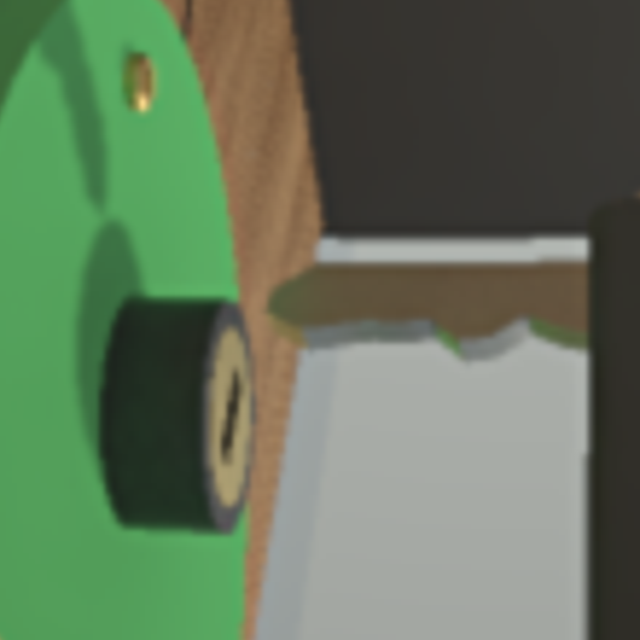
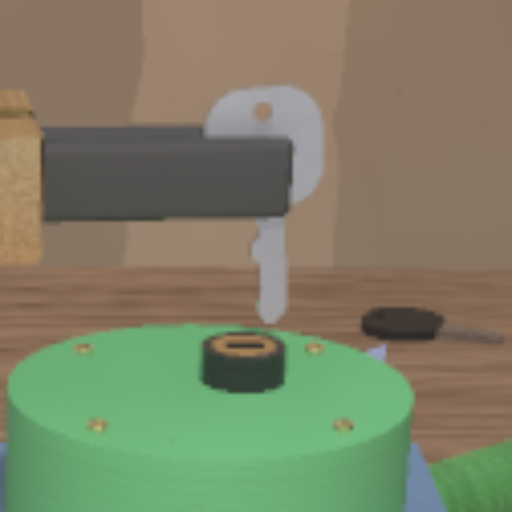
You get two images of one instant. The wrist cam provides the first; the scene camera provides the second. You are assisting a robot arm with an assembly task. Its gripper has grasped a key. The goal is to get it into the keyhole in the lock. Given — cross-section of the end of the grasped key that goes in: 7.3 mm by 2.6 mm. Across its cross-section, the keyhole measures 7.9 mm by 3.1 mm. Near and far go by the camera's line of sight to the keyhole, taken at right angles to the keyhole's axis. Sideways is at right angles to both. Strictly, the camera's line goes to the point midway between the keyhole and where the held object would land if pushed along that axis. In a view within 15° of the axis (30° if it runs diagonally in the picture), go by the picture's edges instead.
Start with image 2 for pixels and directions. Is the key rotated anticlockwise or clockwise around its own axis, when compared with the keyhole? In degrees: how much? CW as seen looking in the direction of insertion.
Anticlockwise, 3.4°
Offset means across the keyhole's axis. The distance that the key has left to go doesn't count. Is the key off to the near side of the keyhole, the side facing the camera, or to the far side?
far
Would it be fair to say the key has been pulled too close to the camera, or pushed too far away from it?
pushed
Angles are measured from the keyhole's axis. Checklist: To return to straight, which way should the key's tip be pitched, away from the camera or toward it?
The tip should be pitched 5.6° away from the camera.
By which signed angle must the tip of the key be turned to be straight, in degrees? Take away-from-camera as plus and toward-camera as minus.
+5.6°
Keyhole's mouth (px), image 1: (230, 417)
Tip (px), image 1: (272, 311)
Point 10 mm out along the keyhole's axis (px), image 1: (368, 421)
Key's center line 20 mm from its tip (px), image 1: (547, 311)
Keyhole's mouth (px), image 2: (244, 345)
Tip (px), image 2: (269, 321)
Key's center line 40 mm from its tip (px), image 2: (261, 128)
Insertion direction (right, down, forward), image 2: [0.01, 0.89, 0.45]
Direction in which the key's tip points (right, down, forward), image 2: [0.09, 0.93, 0.35]
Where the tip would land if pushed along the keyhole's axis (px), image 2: (268, 336)
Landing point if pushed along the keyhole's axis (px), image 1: (229, 310)
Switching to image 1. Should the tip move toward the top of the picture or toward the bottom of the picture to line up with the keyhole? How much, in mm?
Down, 8 mm
